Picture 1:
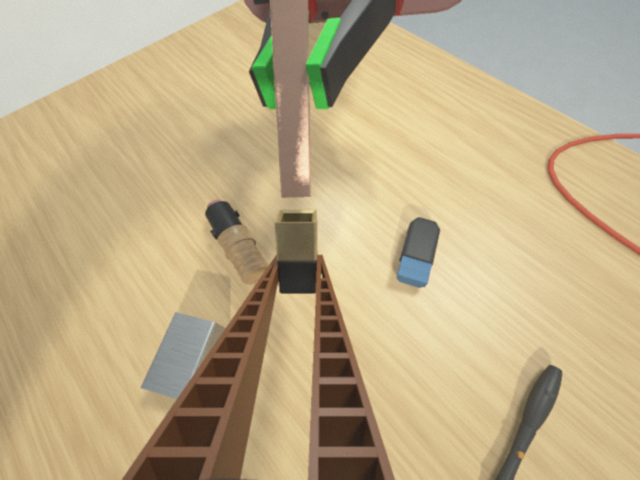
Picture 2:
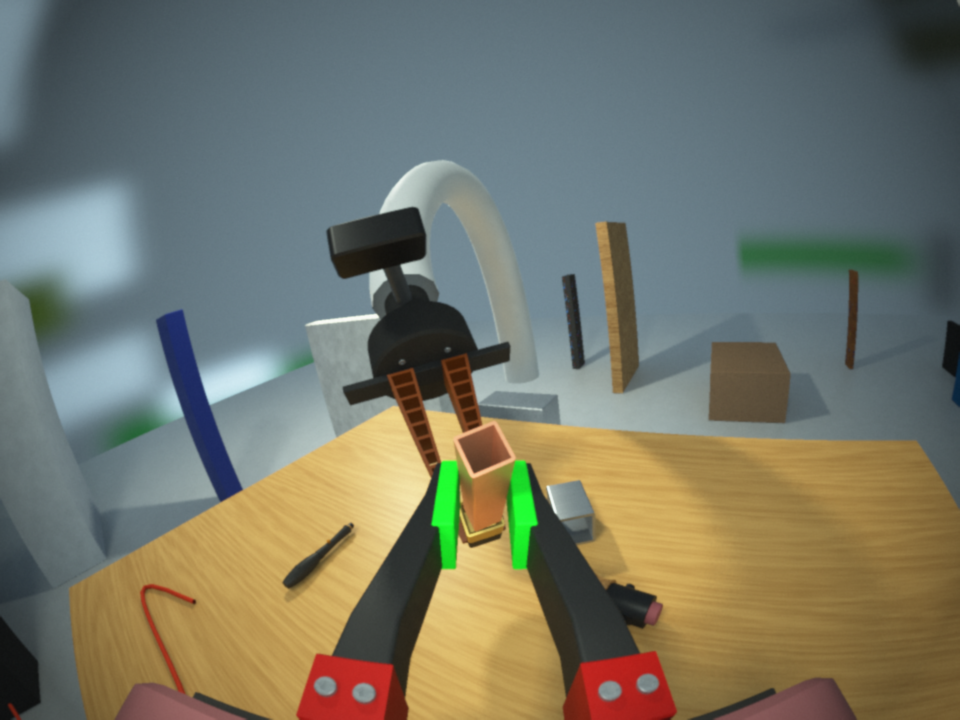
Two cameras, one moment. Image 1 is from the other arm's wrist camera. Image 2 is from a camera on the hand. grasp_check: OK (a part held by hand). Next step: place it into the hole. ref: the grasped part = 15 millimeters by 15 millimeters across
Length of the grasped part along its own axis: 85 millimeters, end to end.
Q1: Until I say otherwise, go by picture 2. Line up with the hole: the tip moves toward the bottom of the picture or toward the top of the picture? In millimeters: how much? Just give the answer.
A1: Up, 2 mm
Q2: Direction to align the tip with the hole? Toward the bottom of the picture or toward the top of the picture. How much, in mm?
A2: Up, 2 mm
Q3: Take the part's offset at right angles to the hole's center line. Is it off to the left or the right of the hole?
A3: right
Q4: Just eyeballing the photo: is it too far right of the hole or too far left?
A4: It's too far right.
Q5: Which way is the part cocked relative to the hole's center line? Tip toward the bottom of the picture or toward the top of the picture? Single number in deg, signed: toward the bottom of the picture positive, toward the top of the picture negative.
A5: 0
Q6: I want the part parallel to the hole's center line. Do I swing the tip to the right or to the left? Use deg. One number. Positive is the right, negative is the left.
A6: 0
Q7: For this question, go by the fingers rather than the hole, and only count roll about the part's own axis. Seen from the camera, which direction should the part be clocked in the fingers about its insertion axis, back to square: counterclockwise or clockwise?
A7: clockwise
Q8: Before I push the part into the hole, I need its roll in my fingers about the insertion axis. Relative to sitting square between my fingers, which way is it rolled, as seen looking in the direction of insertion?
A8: Counterclockwise
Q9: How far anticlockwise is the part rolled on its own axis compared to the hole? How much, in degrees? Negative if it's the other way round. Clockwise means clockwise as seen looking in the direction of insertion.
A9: 6
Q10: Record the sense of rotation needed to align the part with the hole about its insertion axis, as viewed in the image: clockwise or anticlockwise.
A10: clockwise
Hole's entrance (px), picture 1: (296, 215)
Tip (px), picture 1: (296, 193)
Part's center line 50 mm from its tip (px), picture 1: (292, 85)
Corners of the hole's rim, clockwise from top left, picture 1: (283, 210), (312, 210), (311, 220), (279, 220)
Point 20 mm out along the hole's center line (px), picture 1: (295, 177)
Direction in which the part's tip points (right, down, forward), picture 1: [0.00, 0.91, 0.40]
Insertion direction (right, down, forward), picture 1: [0.00, 0.91, 0.40]
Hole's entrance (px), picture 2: (480, 513)
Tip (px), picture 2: (482, 513)
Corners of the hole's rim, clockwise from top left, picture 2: (461, 504), (489, 495), (499, 522), (470, 531)
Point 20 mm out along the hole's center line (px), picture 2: (480, 504)
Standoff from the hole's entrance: 11 mm
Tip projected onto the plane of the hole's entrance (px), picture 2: (482, 518)
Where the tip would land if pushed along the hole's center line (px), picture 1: (296, 213)
